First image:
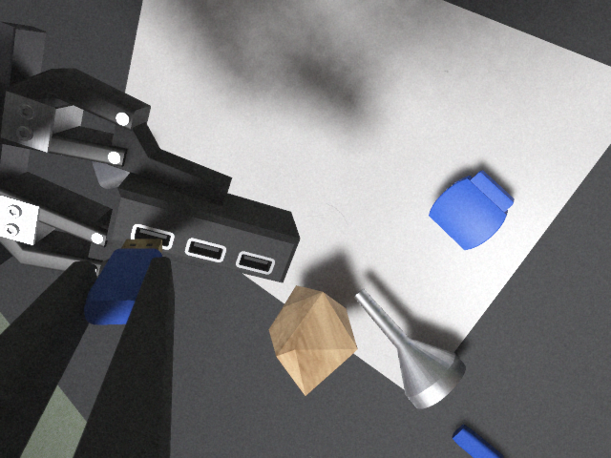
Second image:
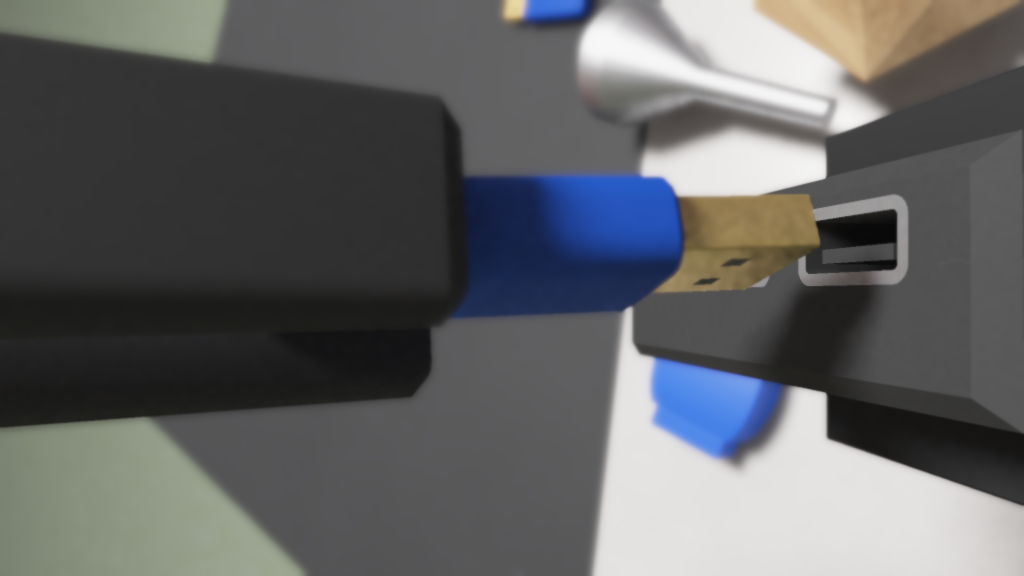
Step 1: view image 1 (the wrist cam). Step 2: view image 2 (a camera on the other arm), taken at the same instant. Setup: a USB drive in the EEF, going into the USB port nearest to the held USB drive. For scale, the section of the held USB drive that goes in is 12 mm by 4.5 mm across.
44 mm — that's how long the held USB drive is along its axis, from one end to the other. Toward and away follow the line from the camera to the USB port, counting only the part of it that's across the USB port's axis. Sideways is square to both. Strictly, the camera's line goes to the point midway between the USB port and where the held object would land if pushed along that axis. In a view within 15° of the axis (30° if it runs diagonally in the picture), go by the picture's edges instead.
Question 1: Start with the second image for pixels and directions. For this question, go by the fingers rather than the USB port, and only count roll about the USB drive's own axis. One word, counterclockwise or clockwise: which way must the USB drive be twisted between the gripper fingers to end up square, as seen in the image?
counterclockwise
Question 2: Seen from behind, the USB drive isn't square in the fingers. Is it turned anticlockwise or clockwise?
clockwise
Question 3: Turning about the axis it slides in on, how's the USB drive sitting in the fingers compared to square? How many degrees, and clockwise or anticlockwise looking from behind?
3.7 degrees clockwise
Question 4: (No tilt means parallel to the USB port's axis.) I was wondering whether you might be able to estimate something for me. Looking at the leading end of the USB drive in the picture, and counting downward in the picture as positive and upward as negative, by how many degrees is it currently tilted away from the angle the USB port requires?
-2.4°
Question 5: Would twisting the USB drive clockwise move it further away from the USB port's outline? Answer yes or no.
No
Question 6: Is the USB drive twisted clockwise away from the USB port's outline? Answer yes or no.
No
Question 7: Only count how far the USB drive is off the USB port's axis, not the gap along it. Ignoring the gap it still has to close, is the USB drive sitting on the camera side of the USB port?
Yes
